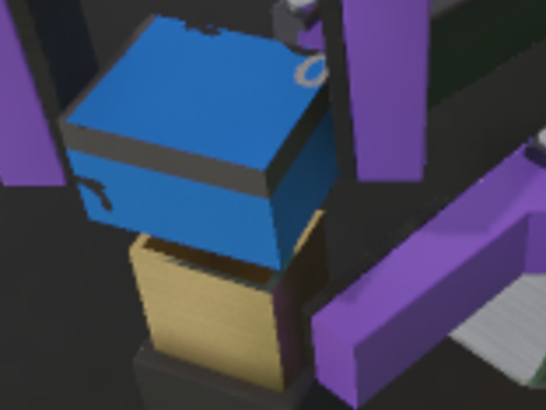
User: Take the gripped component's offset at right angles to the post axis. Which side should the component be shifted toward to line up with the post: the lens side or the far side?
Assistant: the far side
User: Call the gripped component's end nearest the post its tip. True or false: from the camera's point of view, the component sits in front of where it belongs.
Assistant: True
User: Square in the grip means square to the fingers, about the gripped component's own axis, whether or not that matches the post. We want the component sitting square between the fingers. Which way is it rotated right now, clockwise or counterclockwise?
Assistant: Right now it's rotated clockwise, by 20°.
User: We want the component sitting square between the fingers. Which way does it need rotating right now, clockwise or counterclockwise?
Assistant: It needs rotating counterclockwise, by 20°.
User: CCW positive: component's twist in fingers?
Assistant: -20°
